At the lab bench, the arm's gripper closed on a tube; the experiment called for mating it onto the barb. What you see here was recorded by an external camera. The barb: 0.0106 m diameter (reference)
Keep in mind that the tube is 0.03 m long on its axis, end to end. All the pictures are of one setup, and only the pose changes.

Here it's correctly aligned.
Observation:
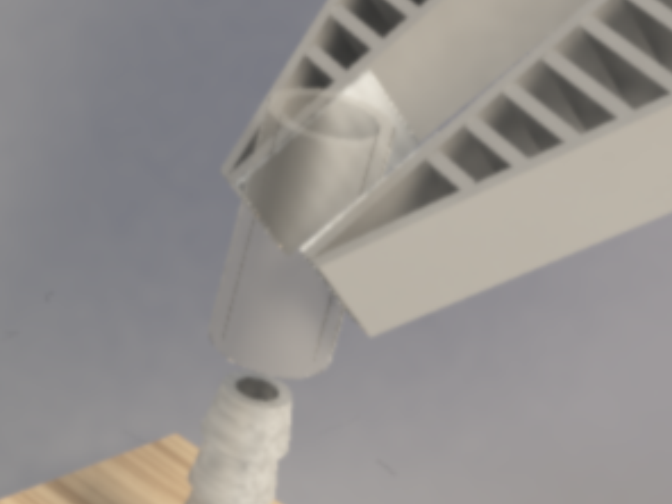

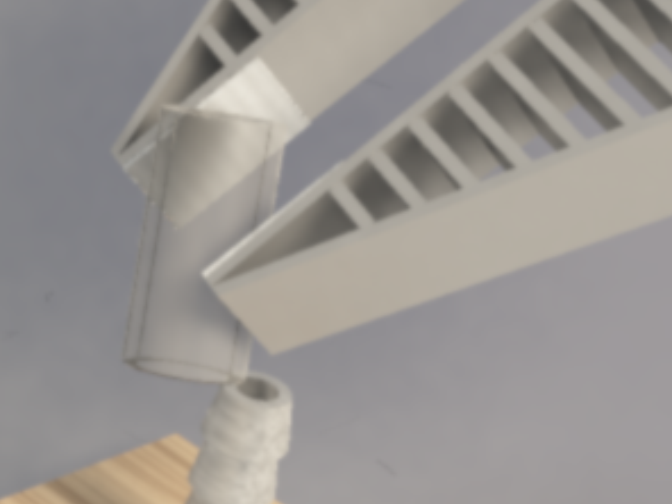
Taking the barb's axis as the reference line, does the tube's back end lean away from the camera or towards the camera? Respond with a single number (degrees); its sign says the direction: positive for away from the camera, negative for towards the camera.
+19.9
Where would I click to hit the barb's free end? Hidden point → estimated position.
(257, 389)

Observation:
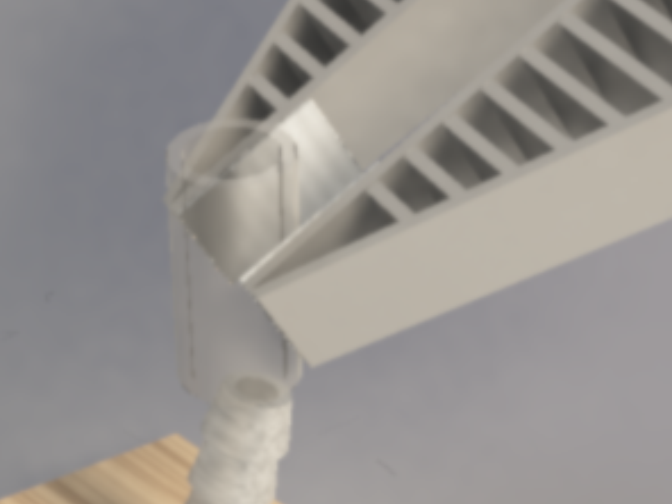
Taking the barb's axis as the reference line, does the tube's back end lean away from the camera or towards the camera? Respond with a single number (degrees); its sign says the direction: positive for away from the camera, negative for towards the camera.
-9.0
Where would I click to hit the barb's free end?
(257, 389)

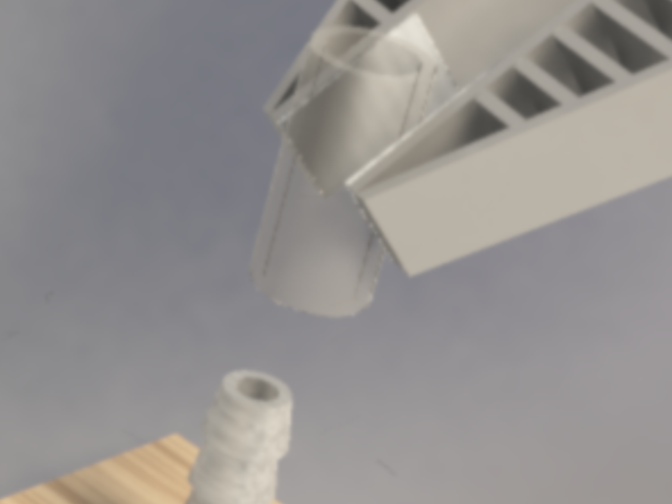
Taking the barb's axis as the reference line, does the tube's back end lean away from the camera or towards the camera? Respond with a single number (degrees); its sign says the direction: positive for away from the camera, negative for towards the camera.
0.0
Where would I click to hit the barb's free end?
(257, 389)

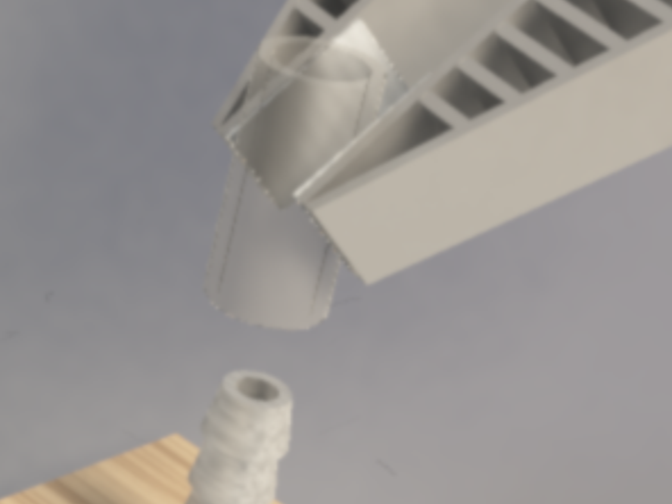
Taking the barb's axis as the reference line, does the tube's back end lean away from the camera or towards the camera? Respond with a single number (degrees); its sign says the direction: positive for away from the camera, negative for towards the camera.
+1.8
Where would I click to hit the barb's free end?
(257, 389)

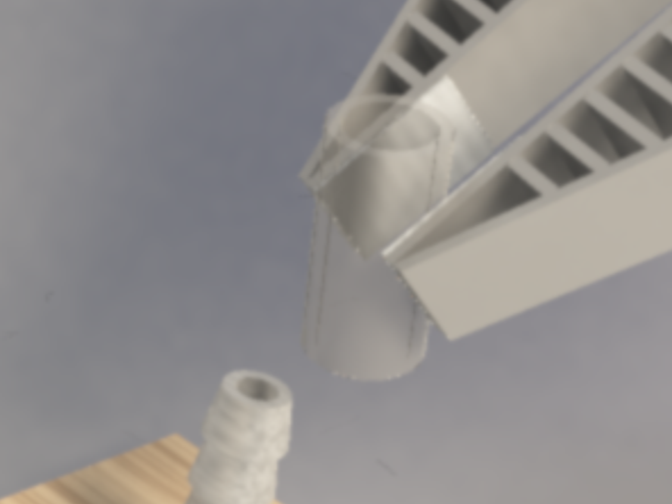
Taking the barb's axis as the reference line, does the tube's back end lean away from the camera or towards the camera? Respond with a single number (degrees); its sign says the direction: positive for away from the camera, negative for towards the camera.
-6.6
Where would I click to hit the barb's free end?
(257, 389)

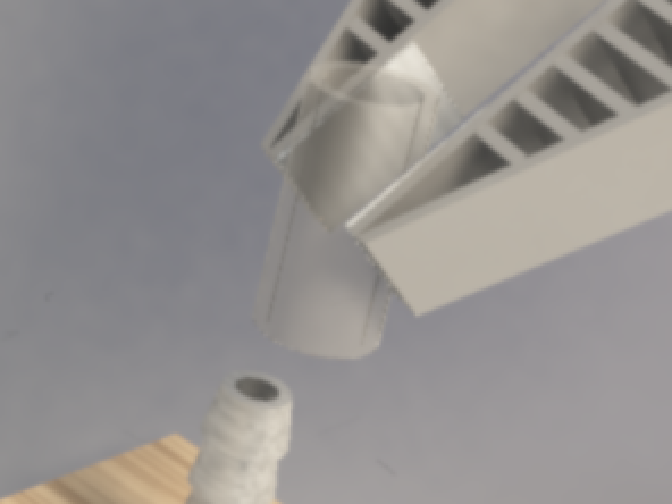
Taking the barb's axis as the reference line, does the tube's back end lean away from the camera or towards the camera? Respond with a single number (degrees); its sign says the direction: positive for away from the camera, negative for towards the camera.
+3.5
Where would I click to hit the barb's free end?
(257, 389)

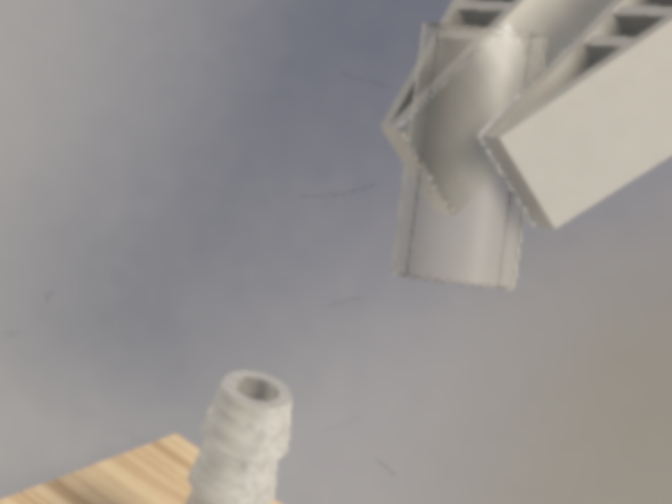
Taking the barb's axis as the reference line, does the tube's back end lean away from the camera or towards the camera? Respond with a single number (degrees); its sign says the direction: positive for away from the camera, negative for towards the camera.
+23.6
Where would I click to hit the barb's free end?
(257, 389)
